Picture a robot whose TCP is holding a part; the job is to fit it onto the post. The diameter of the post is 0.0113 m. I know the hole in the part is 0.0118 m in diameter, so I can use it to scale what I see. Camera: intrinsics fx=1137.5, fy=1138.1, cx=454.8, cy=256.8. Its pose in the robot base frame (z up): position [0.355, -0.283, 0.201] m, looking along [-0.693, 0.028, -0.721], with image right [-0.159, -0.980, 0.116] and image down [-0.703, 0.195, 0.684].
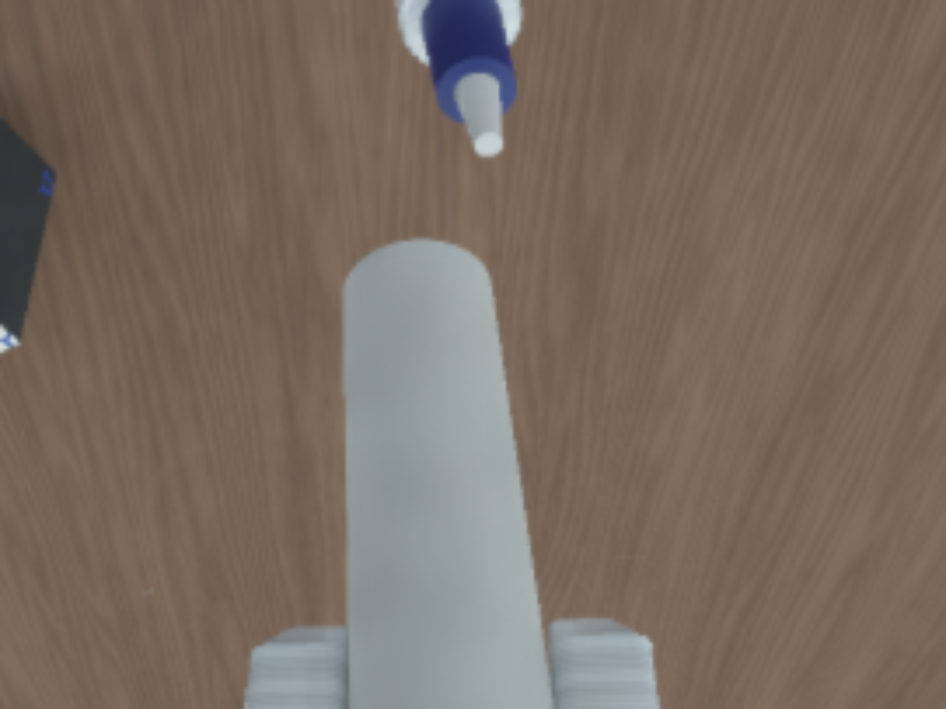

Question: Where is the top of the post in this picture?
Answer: (488, 144)

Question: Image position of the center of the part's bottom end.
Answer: (417, 292)

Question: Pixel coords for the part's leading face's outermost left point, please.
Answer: (344, 303)

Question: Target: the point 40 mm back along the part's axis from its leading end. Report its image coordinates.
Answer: (447, 657)

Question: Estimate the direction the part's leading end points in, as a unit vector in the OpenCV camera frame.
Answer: [-0.08, -0.69, 0.72]

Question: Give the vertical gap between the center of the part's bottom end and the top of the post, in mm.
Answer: 23.2 mm

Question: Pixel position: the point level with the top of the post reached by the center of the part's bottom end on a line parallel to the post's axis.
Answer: (399, 153)

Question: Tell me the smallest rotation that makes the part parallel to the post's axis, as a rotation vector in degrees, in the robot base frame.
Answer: [2, 0, 0]

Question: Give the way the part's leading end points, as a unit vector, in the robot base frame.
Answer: [0.00, -0.03, -1.00]

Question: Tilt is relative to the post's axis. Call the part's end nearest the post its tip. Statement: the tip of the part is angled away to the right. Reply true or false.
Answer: true

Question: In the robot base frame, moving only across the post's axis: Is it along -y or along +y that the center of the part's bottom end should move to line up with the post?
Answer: -y

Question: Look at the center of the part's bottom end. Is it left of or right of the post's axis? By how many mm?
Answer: left, 10.6 mm

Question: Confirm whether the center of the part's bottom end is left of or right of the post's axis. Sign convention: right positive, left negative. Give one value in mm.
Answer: -10.6

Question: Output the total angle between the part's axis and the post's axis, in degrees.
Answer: 2 degrees
